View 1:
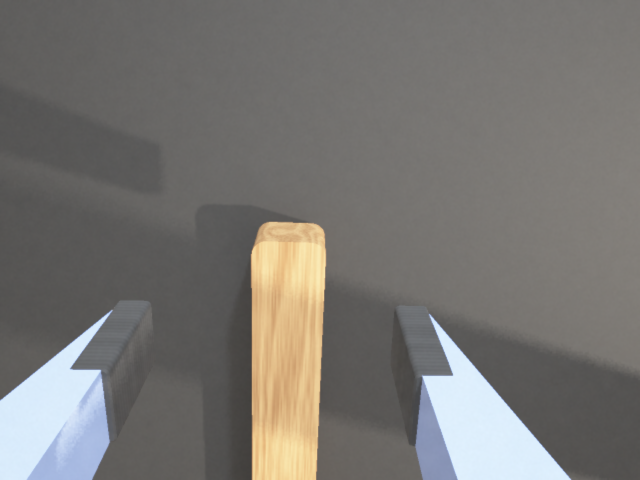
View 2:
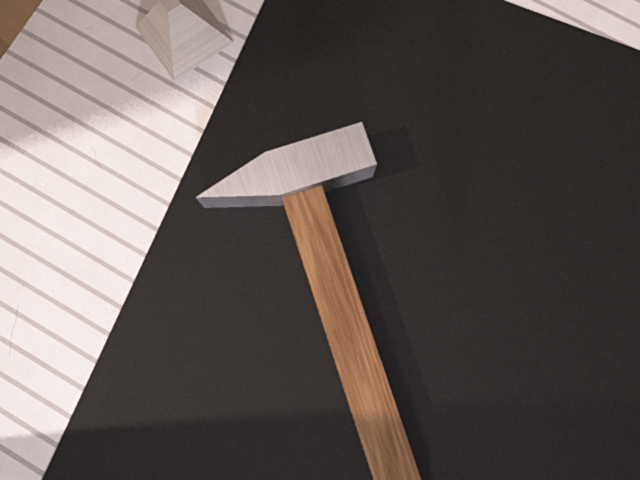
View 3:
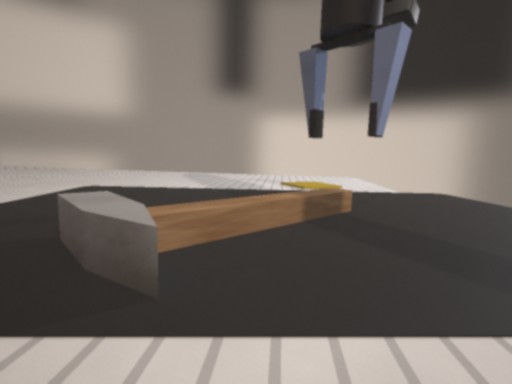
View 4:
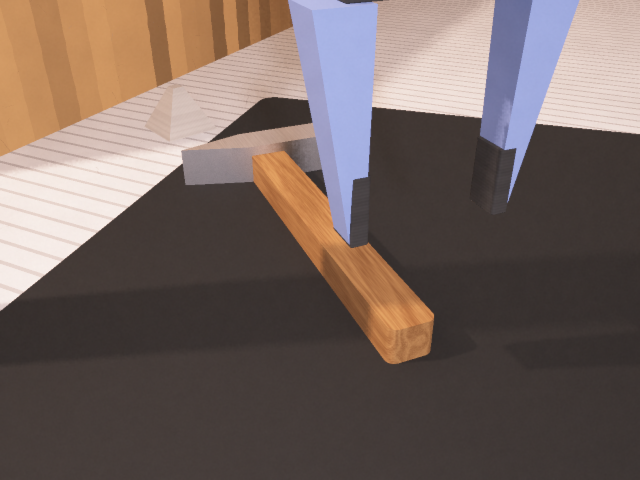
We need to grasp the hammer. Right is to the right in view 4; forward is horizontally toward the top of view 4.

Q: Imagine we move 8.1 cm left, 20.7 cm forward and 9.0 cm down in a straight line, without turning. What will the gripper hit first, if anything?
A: The table
